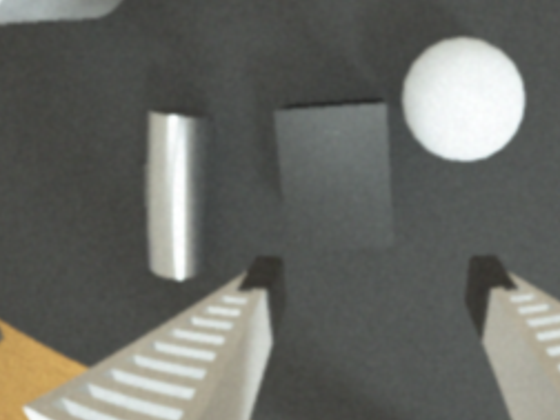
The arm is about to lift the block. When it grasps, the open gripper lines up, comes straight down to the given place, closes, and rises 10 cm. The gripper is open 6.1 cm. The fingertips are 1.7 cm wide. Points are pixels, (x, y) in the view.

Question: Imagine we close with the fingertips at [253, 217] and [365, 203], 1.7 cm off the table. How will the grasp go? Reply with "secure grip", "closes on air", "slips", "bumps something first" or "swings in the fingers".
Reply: bumps something first
